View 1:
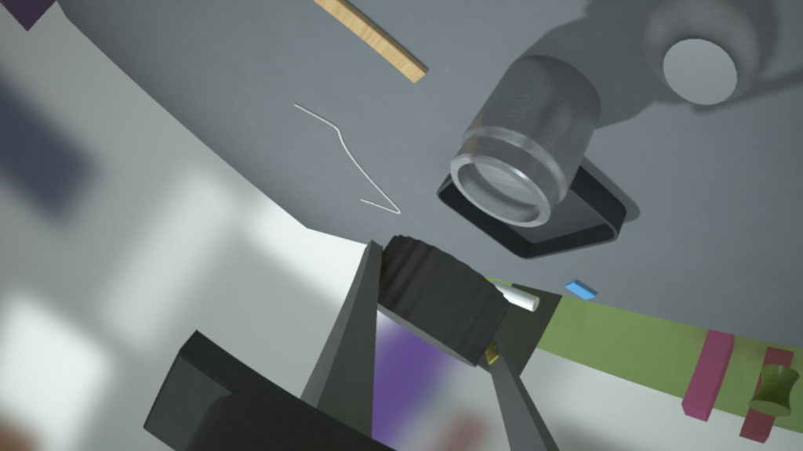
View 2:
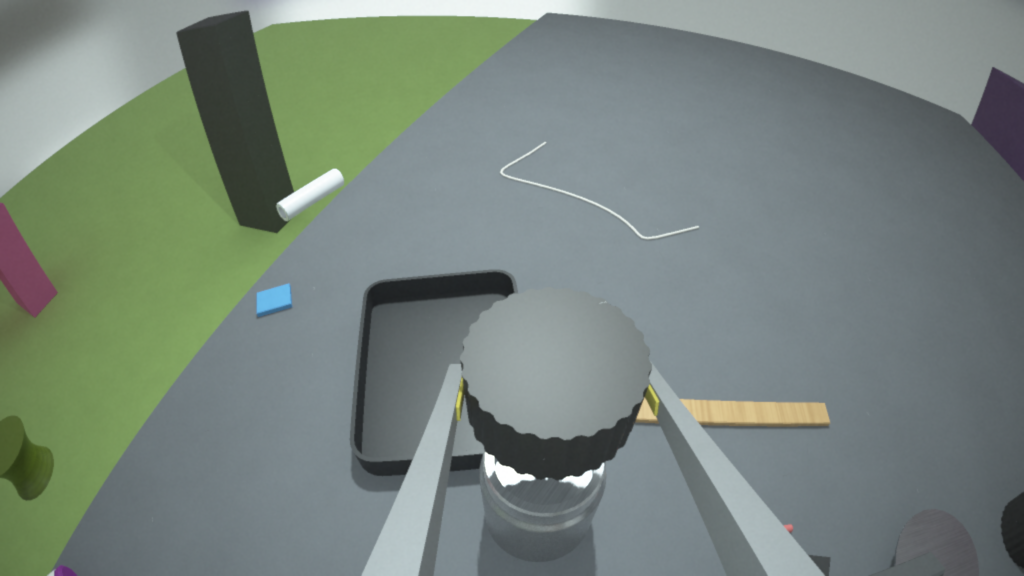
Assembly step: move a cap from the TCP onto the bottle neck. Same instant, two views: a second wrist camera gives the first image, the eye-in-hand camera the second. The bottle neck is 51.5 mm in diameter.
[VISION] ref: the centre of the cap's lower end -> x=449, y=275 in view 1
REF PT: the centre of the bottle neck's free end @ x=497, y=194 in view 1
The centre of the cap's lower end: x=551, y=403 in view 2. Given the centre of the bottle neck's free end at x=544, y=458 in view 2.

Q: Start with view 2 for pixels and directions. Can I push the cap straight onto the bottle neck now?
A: Yes. It's lined up and straight, so slide it straight on.
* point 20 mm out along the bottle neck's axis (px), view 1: x=476, y=229
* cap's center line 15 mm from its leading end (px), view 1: x=430, y=305
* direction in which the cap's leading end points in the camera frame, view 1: [0.54, -0.80, 0.26]
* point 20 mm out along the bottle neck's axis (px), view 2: x=547, y=435
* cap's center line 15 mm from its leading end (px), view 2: x=554, y=378
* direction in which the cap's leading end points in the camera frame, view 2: [0.00, 0.72, 0.70]
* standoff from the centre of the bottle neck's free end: 4.4 cm
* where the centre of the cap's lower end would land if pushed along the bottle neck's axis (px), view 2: x=545, y=459
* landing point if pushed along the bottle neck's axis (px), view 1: x=498, y=194
